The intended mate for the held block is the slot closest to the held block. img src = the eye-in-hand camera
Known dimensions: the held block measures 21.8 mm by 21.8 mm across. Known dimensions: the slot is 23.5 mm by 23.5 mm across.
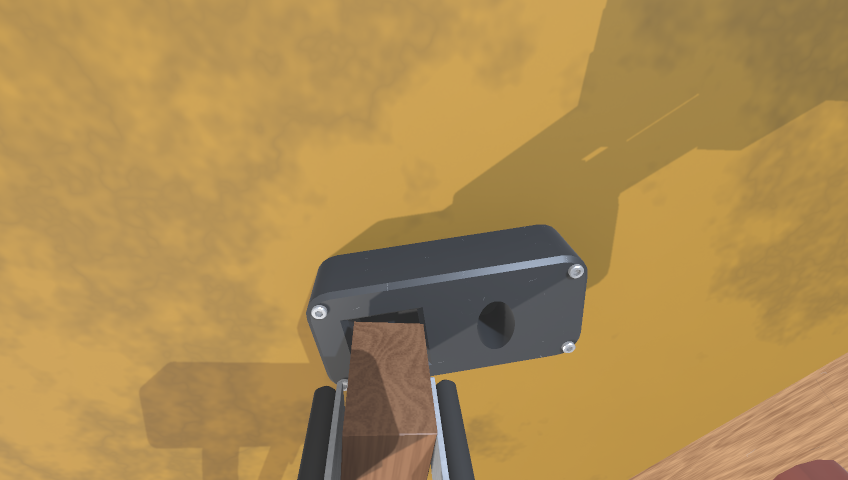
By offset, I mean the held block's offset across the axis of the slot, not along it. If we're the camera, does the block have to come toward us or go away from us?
away from us
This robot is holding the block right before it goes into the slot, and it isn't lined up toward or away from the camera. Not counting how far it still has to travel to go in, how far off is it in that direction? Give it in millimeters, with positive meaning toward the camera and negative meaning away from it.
+4 mm
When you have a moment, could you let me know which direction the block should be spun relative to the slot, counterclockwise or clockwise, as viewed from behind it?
Counterclockwise
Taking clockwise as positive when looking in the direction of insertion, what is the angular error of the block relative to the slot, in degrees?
14.4°
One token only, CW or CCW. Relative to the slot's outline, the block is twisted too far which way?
CW
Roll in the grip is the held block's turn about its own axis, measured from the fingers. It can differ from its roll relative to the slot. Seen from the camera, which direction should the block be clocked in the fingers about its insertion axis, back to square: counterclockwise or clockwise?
counterclockwise
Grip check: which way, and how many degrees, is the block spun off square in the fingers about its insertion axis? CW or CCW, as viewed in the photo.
CW 4.8°
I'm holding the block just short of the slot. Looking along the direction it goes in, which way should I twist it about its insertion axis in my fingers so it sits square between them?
Counterclockwise
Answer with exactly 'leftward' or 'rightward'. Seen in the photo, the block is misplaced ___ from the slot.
leftward
